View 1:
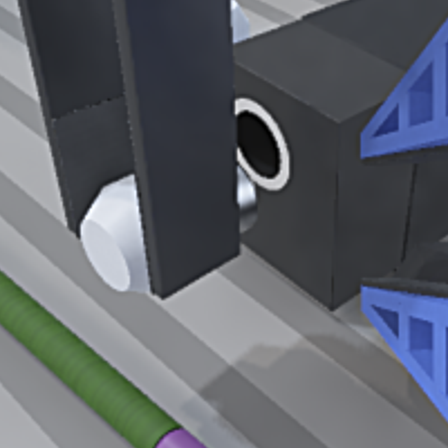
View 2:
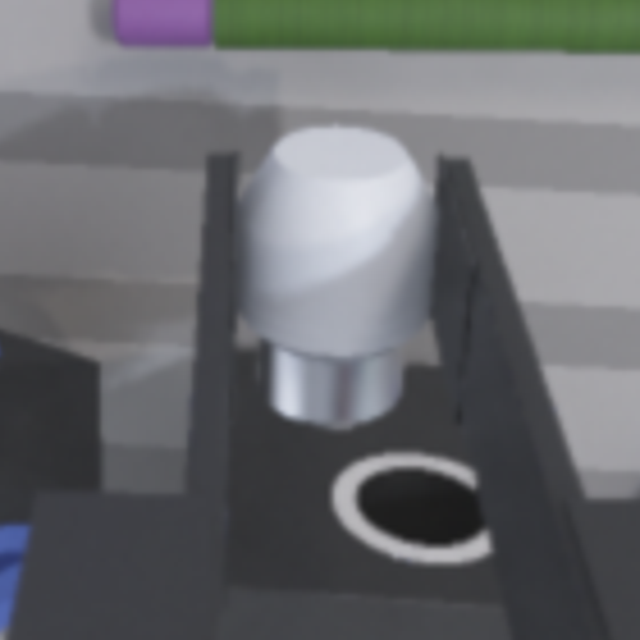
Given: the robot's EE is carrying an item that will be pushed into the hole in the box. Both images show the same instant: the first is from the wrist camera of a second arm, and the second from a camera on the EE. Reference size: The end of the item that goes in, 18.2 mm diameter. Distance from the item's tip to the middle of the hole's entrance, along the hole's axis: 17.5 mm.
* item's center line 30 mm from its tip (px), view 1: [122, 246]
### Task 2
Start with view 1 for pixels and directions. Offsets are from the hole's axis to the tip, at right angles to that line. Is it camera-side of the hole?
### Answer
Yes.
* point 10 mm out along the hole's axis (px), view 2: [432, 442]
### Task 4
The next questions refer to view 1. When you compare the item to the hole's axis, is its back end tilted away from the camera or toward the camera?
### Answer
toward
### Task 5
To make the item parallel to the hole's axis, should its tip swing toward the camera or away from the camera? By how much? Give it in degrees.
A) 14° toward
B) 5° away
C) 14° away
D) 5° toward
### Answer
D
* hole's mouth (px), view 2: [422, 505]
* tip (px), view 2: [328, 399]
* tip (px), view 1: [237, 187]
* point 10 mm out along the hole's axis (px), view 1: [225, 160]
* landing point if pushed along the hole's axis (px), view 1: [297, 157]
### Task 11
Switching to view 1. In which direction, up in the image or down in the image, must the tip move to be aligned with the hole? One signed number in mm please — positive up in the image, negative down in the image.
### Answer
6.7
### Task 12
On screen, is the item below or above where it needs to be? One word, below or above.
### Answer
below
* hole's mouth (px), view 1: [257, 145]
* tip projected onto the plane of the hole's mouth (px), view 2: [314, 514]
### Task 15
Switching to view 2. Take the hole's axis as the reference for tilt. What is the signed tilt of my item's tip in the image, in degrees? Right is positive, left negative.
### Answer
3°
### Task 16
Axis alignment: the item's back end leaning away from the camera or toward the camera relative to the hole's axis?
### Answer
toward
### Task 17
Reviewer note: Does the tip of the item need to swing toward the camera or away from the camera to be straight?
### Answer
The tip needs to swing 3° toward the camera.
